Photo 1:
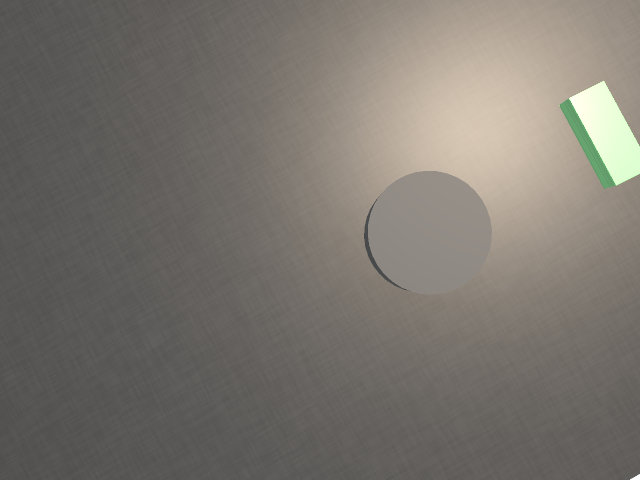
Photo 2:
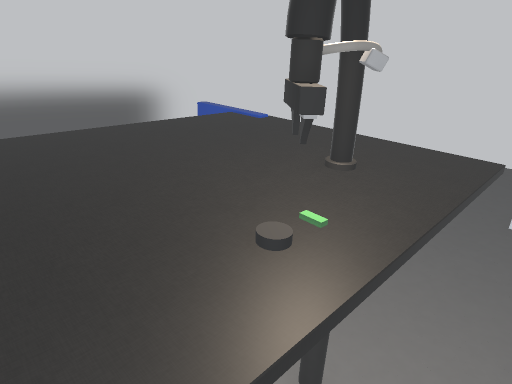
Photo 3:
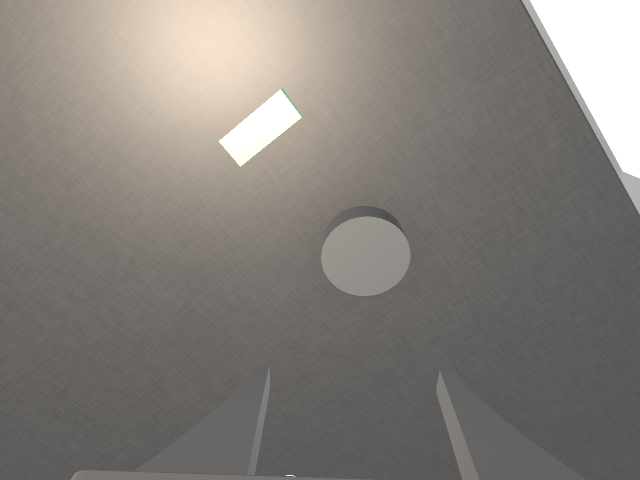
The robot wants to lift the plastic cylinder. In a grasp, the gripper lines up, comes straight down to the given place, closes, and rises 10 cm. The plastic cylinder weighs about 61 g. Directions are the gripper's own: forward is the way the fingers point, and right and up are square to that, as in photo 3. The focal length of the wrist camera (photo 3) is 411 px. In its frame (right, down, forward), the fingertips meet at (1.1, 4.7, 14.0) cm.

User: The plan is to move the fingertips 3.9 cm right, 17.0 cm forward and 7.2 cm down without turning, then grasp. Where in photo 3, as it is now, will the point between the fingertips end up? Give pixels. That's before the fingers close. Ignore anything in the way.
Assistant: (388, 294)

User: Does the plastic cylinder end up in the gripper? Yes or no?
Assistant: No

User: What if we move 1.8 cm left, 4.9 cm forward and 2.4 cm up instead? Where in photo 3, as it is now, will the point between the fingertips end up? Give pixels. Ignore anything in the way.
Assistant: (307, 251)

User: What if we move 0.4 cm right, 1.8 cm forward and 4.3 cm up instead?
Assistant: (370, 242)
